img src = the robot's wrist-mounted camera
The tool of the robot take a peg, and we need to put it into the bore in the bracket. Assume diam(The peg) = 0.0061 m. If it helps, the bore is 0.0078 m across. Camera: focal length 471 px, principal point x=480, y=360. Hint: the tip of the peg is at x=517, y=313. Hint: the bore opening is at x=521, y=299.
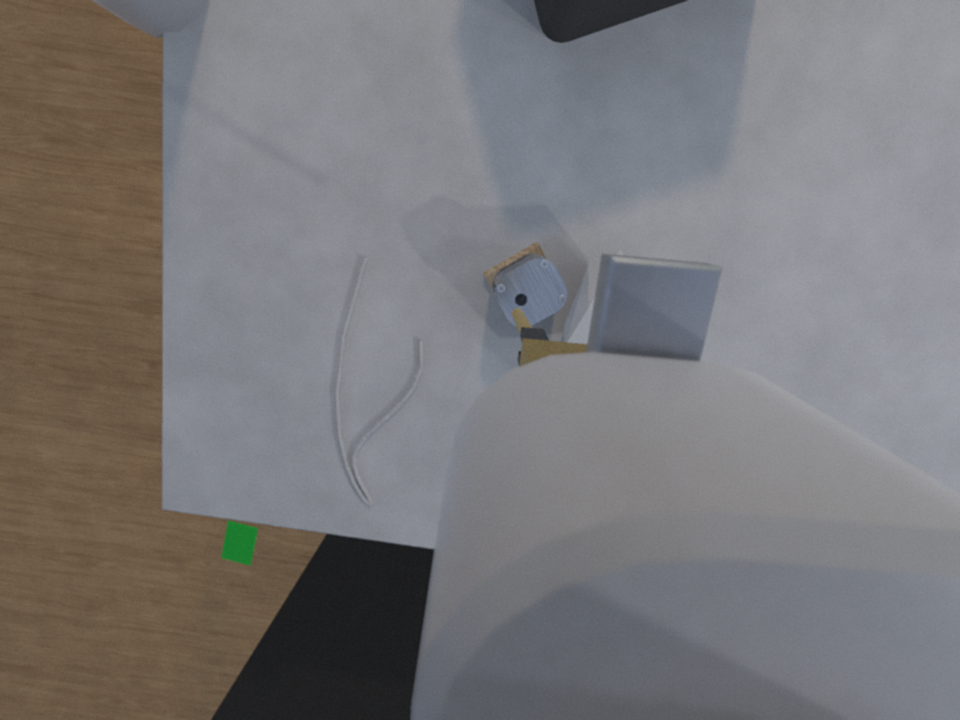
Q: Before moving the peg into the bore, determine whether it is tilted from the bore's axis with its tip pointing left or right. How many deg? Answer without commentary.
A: 1 degree left

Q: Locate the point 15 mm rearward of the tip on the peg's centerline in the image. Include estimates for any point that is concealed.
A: x=520, y=320

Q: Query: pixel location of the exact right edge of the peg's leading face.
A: x=523, y=313

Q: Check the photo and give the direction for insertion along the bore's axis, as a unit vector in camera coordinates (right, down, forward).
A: [-0.03, -0.30, 0.95]

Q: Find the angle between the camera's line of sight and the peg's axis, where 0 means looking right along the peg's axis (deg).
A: 15

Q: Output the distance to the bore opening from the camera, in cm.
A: 28.8 cm

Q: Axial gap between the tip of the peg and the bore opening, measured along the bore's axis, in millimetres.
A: Can't tell exactly when looking along the axis: probably 30 to 59 mm. A side view would help.

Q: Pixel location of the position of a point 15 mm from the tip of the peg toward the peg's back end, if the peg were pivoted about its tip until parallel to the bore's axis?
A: x=520, y=319

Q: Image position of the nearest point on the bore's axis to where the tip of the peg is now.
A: x=529, y=312

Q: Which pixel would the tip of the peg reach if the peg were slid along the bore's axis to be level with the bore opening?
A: x=511, y=300
